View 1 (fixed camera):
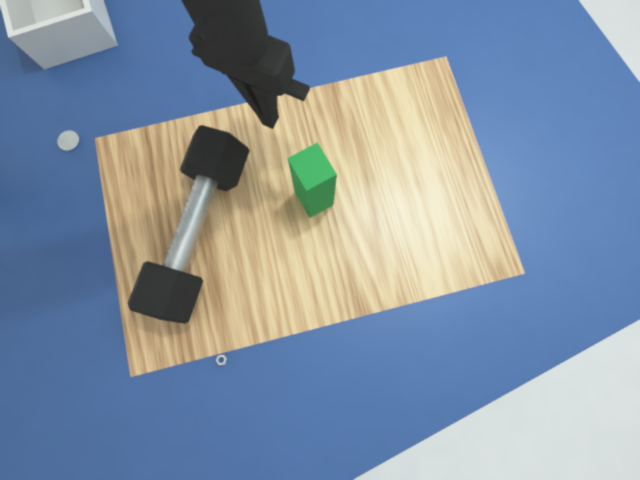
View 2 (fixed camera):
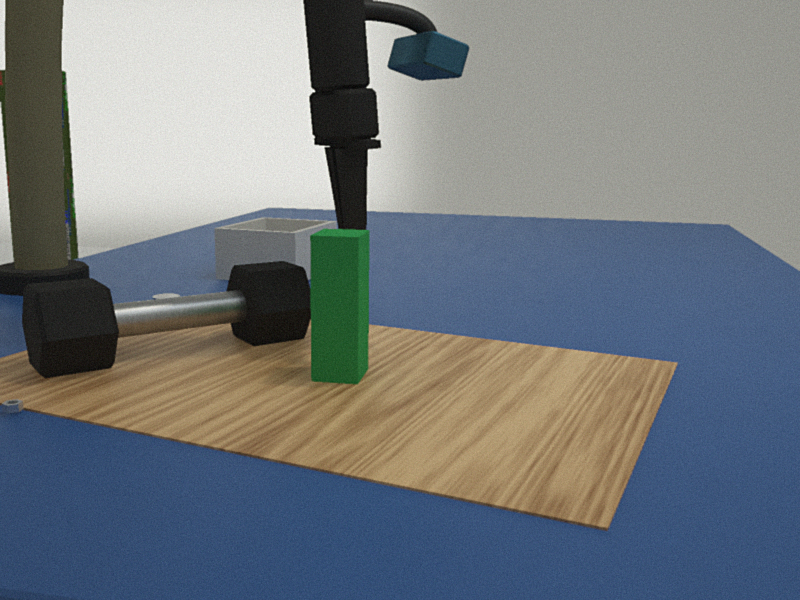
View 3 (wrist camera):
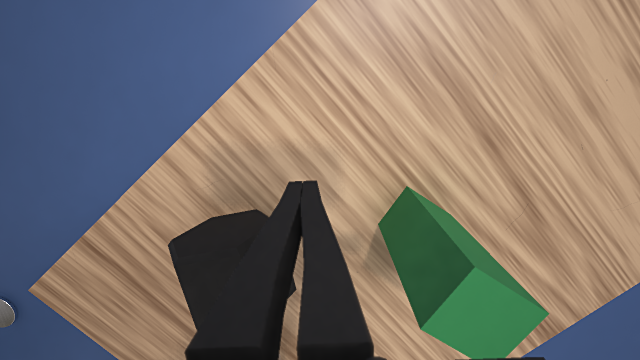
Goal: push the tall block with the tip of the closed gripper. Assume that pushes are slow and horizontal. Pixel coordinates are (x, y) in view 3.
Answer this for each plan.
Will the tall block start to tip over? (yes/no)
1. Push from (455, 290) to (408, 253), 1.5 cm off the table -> no
